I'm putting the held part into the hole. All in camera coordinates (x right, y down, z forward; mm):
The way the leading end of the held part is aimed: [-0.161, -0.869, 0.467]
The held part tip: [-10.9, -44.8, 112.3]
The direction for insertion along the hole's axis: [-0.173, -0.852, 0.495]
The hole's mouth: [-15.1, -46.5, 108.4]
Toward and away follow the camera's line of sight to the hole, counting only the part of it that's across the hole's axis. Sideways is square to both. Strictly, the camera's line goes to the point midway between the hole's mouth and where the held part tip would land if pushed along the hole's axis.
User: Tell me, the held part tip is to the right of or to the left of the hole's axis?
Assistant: Right
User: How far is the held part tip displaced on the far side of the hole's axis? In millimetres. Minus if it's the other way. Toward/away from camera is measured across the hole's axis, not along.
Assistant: 4.4
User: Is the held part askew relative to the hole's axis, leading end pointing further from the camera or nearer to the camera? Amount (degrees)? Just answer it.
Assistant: Nearer, 2°
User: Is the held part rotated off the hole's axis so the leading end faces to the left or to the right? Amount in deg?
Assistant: Right, 1°
